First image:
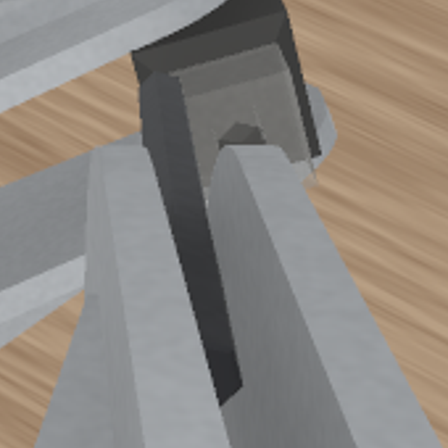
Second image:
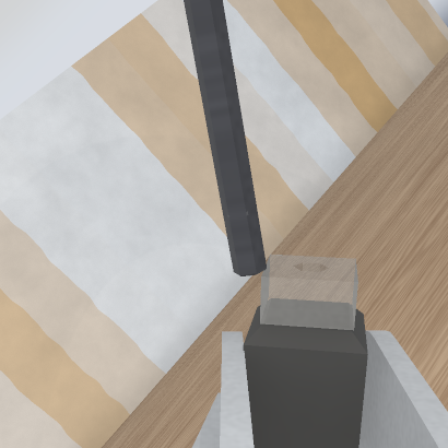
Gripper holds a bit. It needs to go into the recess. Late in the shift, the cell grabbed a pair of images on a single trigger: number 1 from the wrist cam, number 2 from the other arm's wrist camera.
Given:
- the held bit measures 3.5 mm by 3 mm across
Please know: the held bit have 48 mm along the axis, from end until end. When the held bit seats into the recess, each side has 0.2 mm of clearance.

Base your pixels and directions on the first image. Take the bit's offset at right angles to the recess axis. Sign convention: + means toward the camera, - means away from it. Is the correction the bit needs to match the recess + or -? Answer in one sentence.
The correction is -.

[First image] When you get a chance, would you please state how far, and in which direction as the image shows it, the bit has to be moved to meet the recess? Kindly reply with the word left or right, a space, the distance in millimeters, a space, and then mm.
right 4.4 mm

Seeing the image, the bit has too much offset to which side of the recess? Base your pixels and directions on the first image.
The left

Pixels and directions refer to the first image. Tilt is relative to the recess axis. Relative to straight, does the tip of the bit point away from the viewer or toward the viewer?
away

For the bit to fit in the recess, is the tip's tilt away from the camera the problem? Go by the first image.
Yes
